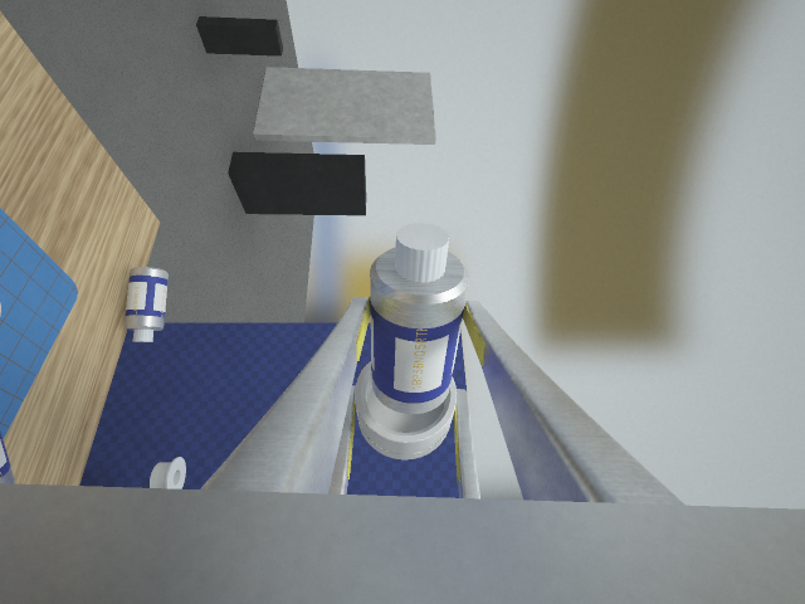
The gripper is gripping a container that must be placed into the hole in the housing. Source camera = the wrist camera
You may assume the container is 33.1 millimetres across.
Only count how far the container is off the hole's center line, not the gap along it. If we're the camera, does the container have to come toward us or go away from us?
away from us
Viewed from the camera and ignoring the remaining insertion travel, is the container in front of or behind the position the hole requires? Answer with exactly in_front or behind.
in_front
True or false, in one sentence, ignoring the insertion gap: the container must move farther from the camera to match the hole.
True, it must move farther from the camera.
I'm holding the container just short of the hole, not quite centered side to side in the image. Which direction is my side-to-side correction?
Leftward.
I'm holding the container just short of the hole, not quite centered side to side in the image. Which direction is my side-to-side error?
Rightward.
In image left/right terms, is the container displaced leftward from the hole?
No
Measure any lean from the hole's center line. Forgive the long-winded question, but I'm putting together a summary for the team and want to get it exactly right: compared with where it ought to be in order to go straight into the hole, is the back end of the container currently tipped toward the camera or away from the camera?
Away
